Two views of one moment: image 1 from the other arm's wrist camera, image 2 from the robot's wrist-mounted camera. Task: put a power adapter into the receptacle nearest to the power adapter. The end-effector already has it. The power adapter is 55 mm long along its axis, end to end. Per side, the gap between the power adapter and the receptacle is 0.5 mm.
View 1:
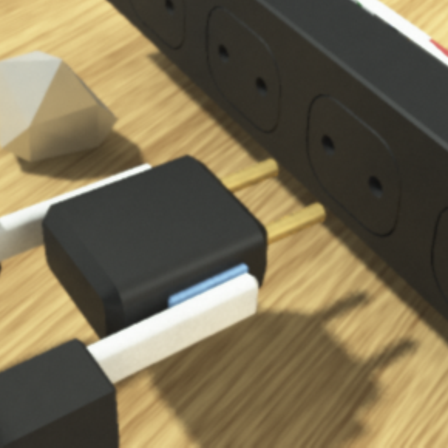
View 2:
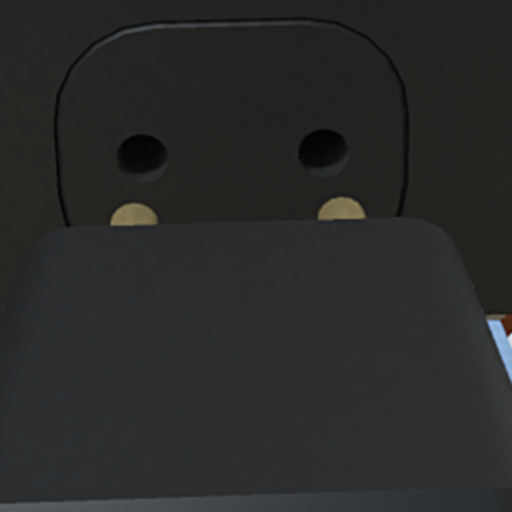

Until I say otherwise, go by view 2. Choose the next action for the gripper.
It's lined up and straight, so guide it straight in.
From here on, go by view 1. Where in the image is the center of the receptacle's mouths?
(351, 165)
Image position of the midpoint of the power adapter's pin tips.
(297, 188)
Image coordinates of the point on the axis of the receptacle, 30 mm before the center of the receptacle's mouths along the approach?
(246, 209)
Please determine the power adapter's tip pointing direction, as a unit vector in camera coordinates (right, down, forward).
[0.77, -0.28, 0.58]
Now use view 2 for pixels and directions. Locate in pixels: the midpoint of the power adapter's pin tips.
(238, 219)
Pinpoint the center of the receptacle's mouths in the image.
(233, 155)
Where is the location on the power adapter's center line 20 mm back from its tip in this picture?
(241, 331)
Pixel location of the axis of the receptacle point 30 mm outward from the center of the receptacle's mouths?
(237, 294)
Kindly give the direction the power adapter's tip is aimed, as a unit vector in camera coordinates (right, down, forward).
[-0.03, -0.27, 0.96]
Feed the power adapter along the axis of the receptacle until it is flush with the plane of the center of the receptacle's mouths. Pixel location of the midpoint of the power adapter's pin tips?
(235, 154)
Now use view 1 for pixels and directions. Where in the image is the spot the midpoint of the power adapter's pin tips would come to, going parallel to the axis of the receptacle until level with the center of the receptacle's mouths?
(352, 165)
